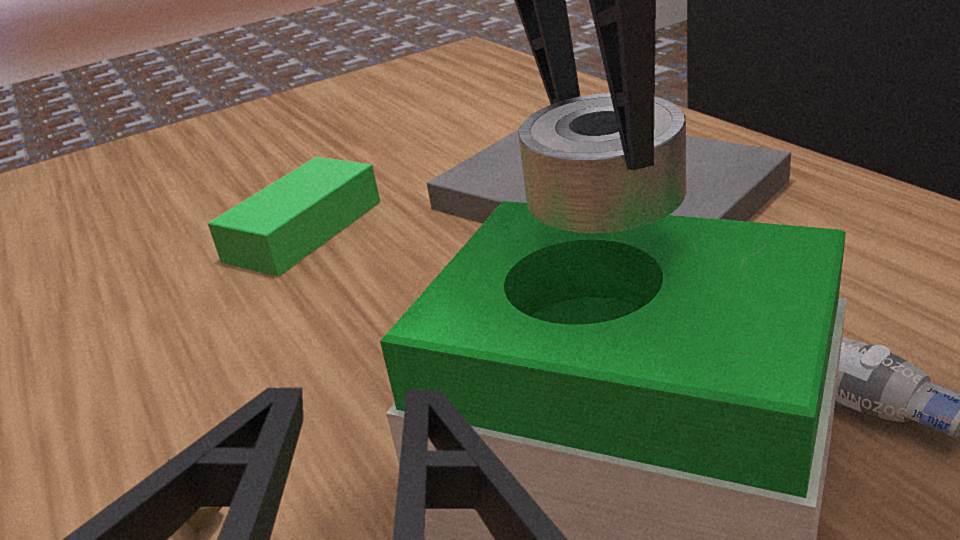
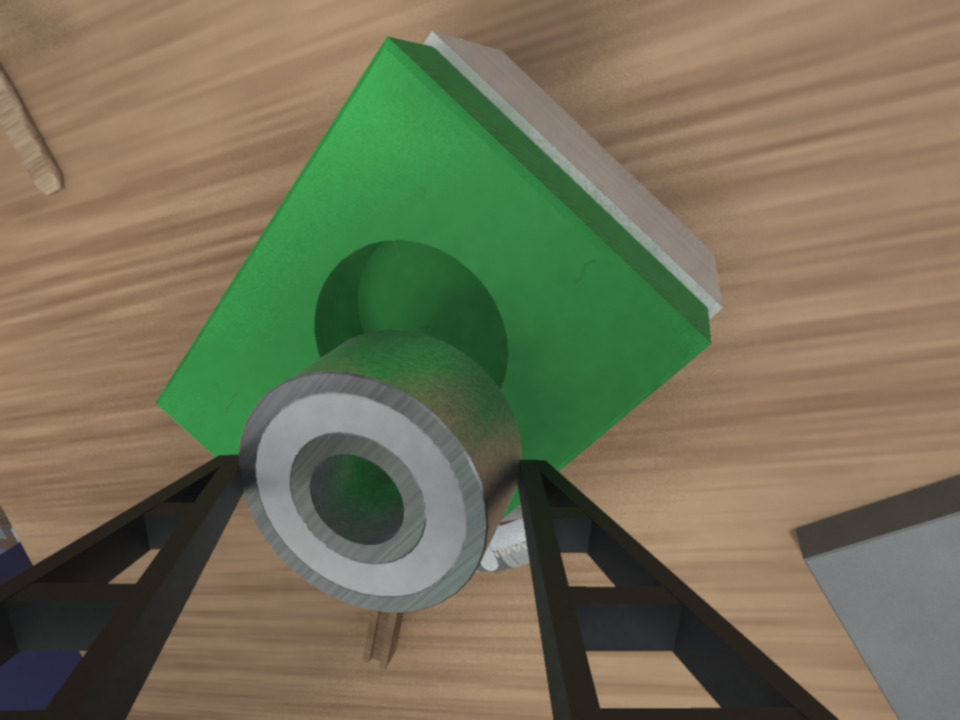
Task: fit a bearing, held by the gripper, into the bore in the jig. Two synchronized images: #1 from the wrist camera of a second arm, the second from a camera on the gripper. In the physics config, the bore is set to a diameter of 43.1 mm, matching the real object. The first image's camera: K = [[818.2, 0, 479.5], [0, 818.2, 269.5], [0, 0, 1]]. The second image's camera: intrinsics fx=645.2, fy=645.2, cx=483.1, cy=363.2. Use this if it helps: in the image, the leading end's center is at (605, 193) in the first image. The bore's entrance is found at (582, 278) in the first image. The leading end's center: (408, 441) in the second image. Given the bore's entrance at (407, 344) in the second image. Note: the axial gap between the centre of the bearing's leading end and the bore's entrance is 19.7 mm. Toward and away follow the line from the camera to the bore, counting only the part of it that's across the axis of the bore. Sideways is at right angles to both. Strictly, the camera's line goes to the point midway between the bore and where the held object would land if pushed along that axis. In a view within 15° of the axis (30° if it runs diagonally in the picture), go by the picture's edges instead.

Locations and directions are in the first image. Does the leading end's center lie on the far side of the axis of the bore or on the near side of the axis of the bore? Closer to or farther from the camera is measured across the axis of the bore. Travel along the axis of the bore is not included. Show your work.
The first image: leading end at (605, 193), bore at (582, 278)
The second image: leading end at (408, 441), bore at (407, 344)
Let g be the gap along the axis, d the offset away from the first image's camera, and s the offset to the right in the first image
s ≈ 7.7 mm
In the first image it looks 22.6 mm out along the axis: 0.85 g + 0.53 d - 0.01 s = 22.6
In the second image it looks 13.6 mm across the axis (down is positive): 0.89 d + 0.46 s = 13.6
Solving: g = 19.6 mm, d = 11.3 mm
Answer: Far side

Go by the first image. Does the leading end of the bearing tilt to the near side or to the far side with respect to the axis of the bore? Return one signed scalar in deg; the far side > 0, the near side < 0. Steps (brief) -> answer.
Leading end at (605, 193)
20 mm back along its center line: (600, 124)
If it were straight, that would be at (600, 123)
The difference has a component of 0.5 px to the near side
At about 1.44 px/mm, that's 0.5 / 1.44 = 0.3 mm
Its rear end leans asin(0.3 / 20) = 1° that way, so its leading end points to the far side
Answer: 1

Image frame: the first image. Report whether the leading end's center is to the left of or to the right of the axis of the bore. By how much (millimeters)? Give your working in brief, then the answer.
Leading end at (605, 193), bore at (582, 278)
Gap along the axis ≈ 19.7 mm
Pushed straight in, it lands at (608, 255)
Its miss has a component of 28.1 px right
Scale that way ≈ 3.63 px/mm
Offset = 28.1 / 3.63 = 7.7 mm
Answer: 7.7 mm right
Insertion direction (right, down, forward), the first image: [0.13, 0.85, 0.51]
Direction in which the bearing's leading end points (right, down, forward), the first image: [0.14, 0.84, 0.52]
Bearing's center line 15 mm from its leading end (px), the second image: (371, 482)
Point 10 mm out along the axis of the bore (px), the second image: (387, 361)
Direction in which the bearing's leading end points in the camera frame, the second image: [0.30, -0.35, 0.89]
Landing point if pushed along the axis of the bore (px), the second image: (444, 397)
